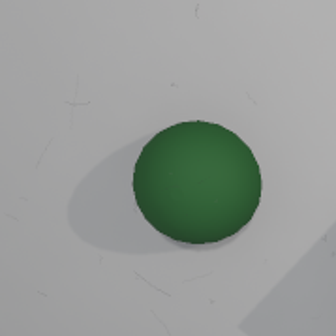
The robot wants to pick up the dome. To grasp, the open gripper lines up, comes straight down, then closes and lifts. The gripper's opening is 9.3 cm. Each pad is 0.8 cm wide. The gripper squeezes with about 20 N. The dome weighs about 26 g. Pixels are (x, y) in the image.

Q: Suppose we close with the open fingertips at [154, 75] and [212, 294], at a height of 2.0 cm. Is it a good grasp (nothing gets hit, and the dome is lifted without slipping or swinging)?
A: No.
